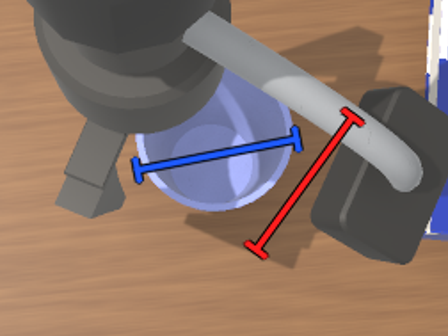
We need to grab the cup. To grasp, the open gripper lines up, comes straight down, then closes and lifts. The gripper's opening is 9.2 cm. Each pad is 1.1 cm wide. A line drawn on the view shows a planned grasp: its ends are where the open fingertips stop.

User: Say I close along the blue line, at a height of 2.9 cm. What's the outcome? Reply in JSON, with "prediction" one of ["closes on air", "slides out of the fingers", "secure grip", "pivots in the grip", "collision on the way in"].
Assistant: {"prediction": "secure grip"}
